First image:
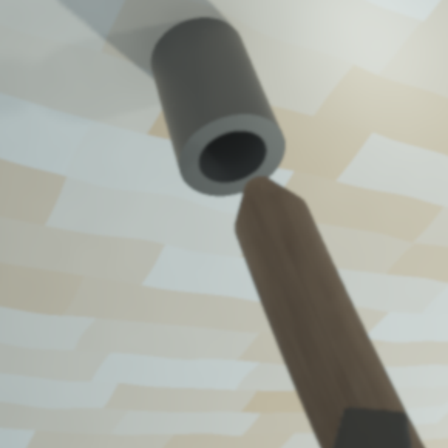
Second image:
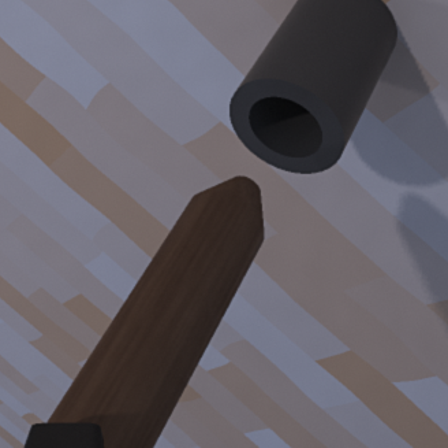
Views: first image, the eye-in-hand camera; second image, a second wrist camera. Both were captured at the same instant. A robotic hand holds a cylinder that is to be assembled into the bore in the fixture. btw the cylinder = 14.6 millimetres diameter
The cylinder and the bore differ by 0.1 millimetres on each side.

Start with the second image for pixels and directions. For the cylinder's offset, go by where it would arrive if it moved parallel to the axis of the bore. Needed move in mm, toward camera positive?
5 mm
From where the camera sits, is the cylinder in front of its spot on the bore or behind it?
behind
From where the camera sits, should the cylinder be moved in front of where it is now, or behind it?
in front
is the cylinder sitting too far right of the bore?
no
